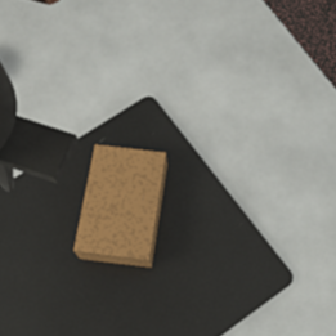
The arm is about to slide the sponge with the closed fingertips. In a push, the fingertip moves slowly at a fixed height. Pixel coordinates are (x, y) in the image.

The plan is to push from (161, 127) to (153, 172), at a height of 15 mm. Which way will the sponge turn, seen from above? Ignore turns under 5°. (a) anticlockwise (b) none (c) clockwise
c

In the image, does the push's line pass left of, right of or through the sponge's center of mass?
Right of it

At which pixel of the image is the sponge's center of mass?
(122, 205)

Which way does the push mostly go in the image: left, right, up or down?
down
